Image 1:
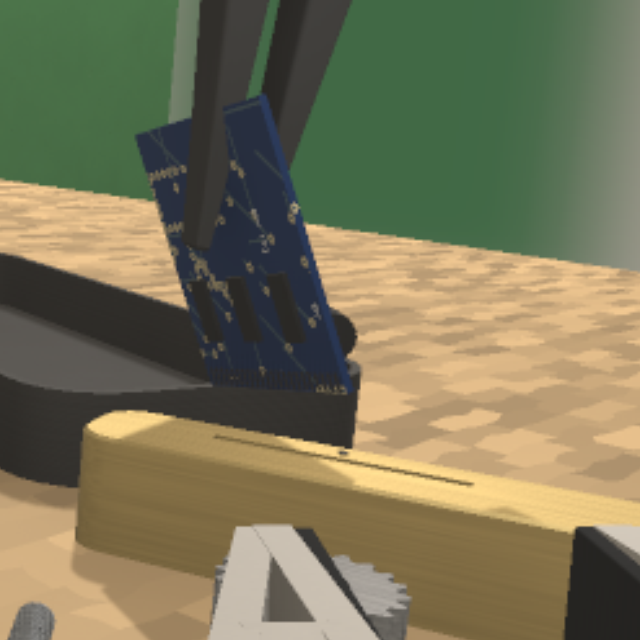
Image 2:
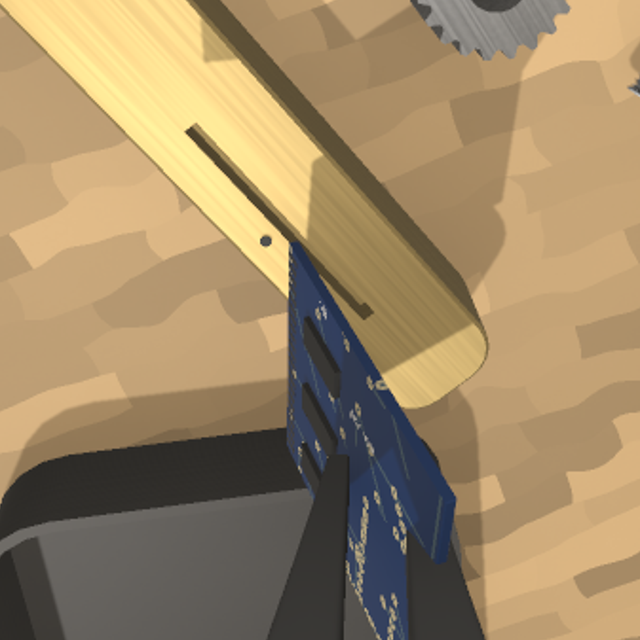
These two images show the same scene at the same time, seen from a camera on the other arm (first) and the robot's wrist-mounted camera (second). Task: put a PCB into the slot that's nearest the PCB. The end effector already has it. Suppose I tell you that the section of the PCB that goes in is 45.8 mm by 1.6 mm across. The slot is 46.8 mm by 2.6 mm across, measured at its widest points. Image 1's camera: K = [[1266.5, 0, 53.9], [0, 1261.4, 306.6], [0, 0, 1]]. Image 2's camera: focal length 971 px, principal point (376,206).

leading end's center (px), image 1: (277,388)
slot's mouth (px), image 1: (337,459)
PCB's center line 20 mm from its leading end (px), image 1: (247,289)
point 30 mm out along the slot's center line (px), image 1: (356,295)
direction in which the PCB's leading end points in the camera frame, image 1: [0.30, 0.95, 0.11]
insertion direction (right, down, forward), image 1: [-0.07, 0.98, 0.17]
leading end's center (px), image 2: (291,349)
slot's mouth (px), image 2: (284,226)
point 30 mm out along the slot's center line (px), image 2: (286,309)
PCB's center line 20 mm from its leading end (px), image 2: (335,431)
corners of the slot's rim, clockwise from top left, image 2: (184,131), (196,122), (374,312), (363,320)
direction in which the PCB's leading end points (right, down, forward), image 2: [-0.40, -0.53, 0.75]
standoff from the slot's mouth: 8 mm
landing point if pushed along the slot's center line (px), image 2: (290,325)
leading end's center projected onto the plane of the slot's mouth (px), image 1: (272,430)
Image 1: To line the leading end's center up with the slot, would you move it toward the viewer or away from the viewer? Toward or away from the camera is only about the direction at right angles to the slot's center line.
toward
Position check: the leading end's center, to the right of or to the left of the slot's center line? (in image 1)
left
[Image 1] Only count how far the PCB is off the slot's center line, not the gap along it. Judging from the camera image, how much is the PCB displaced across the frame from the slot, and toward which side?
12 mm toward the left
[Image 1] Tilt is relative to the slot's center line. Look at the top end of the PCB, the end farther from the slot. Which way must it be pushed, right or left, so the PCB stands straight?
Right
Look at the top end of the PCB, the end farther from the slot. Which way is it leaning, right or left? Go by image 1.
Left
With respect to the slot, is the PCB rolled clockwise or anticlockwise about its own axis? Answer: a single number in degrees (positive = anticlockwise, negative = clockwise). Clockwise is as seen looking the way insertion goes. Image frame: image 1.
-39
